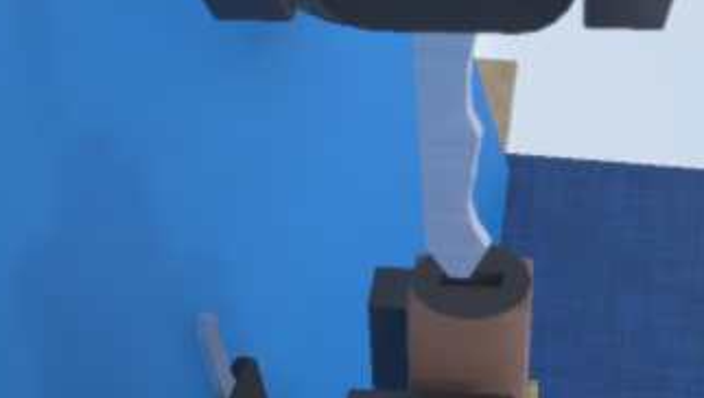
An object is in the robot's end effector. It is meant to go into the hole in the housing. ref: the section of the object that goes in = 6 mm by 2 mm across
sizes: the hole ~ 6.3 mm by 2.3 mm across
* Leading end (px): [461, 272]
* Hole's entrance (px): [471, 279]
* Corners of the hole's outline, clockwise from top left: [441, 270], [503, 273], [502, 288], [439, 285]
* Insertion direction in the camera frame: [-0.05, 0.86, 0.51]
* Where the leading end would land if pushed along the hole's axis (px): [460, 316]
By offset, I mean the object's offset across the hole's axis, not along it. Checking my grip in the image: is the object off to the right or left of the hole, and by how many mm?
Left, 1.0 mm
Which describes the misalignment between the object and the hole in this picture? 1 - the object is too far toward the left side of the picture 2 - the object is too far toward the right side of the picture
1
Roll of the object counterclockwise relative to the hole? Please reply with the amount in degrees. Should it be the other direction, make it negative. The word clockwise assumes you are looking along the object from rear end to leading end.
-8
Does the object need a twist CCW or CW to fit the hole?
It needs an 8° twist CCW.
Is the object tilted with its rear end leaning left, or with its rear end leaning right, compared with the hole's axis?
Left
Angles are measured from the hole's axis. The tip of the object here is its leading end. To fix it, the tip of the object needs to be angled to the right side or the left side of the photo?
It needs to be angled to the left side.
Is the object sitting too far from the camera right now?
No
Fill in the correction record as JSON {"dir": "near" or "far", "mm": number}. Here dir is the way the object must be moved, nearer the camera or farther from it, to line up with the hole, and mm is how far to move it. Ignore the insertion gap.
{"dir": "far", "mm": 5.6}
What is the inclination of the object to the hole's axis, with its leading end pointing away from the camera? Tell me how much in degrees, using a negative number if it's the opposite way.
-12
